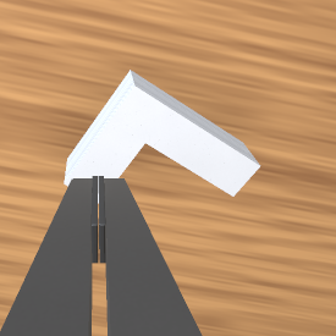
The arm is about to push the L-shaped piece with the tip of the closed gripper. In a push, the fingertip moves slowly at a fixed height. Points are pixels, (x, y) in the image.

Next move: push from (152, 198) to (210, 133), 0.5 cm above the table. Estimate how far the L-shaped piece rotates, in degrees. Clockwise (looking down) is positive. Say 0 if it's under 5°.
-29
